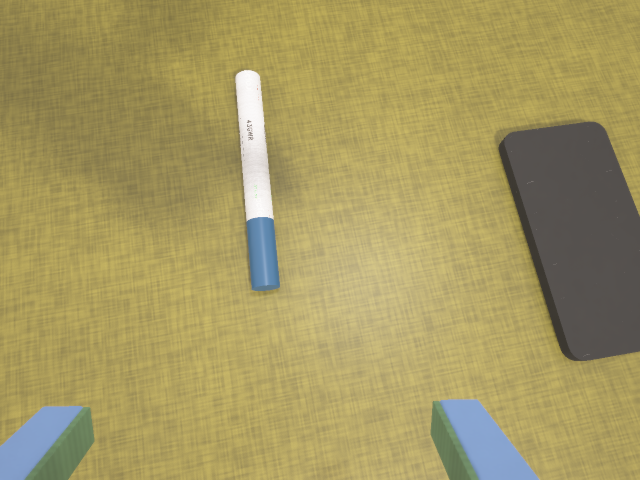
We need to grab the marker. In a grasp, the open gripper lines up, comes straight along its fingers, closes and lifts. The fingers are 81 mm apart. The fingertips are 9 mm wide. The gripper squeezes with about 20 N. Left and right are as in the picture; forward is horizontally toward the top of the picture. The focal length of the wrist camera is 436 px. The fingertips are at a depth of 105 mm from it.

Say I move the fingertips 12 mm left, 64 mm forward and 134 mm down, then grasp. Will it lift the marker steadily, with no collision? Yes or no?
Yes

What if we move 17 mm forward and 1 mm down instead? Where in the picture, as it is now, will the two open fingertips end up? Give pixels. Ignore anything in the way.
[104, 350] and [425, 346]

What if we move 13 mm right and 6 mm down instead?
[155, 420] and [472, 414]
